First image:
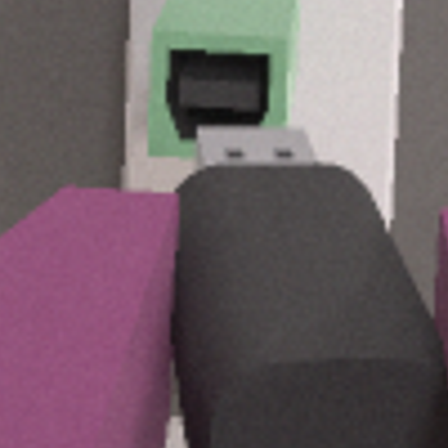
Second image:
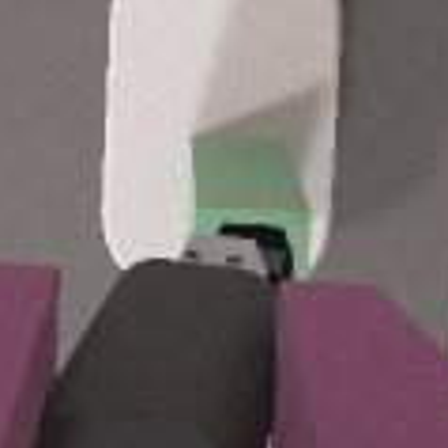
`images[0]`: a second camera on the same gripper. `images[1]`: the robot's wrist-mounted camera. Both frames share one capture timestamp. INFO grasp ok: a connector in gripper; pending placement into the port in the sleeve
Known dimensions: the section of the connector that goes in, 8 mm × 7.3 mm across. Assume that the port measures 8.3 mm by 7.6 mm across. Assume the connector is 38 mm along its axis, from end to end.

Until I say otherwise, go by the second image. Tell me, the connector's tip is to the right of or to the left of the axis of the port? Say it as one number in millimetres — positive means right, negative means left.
-2.8
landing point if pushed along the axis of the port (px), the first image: [257, 129]
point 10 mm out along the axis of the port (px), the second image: [257, 306]
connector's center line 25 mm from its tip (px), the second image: [168, 404]
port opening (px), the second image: [250, 263]
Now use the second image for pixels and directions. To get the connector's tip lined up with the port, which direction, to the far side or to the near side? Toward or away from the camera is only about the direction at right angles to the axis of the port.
far side
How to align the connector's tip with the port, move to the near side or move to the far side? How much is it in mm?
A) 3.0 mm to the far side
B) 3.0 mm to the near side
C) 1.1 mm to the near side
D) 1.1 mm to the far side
A
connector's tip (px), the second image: [221, 275]
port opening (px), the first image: [217, 97]
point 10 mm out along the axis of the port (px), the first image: [205, 140]
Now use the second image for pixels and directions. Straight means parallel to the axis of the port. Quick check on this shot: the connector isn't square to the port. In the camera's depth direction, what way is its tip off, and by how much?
Away from the camera, 3°
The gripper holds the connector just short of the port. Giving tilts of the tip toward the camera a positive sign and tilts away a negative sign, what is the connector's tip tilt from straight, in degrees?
-3°
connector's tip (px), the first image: [247, 174]
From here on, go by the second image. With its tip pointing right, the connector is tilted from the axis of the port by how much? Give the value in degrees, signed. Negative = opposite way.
11
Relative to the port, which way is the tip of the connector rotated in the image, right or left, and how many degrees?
Right, 11 degrees
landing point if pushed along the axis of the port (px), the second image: [217, 236]
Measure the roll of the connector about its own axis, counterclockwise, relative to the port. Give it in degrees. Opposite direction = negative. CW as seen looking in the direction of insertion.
0
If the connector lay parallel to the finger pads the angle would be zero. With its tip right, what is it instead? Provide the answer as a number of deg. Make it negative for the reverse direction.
10
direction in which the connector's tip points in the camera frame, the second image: [0.21, -0.07, 0.97]
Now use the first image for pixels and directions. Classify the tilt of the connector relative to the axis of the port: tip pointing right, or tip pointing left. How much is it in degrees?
left, 11°
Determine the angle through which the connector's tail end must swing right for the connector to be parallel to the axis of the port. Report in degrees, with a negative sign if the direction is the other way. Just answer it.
-11
